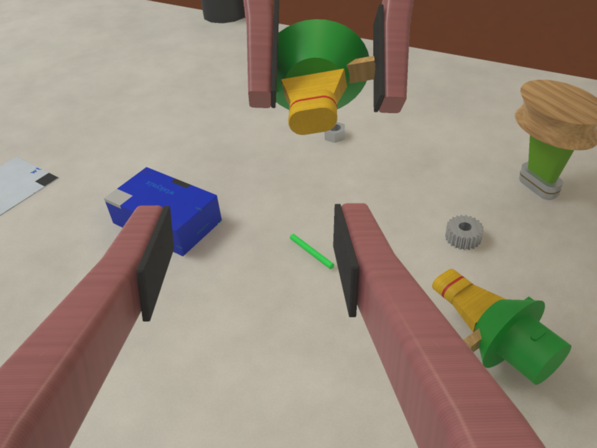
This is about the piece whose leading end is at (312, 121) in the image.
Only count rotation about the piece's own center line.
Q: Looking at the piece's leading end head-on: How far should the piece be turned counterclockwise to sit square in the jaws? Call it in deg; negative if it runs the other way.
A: -14
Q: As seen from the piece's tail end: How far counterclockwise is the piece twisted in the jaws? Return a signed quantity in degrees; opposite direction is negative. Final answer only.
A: -14
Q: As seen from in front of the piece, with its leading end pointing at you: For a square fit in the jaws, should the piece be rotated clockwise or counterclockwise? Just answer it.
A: Clockwise
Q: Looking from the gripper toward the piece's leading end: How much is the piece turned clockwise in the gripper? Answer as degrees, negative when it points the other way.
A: 14
